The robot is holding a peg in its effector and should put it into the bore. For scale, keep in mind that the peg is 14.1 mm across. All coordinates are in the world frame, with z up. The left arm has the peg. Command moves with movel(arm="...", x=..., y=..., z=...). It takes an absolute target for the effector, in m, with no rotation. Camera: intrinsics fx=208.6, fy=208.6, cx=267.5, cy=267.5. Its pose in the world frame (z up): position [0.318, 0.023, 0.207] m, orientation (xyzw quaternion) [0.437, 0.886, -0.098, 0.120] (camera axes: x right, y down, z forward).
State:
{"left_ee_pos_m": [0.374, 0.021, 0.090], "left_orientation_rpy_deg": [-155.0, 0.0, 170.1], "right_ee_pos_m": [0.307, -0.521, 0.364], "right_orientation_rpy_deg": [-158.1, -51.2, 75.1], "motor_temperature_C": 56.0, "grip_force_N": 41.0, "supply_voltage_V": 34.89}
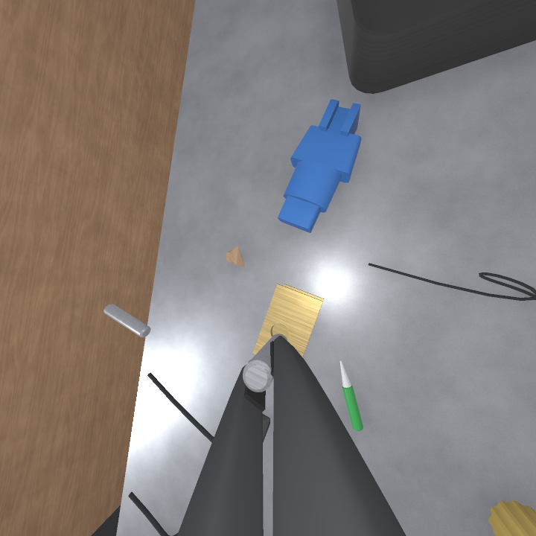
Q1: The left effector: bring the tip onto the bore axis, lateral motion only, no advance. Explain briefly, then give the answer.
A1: Now at [0.374, 0.021, 0.090]
Move by [-0.001, -0.005, 0.000]
x: 0.374 - 0.001 = 0.373
y: 0.021 - 0.005 = 0.016
z: 0.090 + 0.000 = 0.090
=> movel(arm="left", x=0.373, y=0.016, z=0.090)
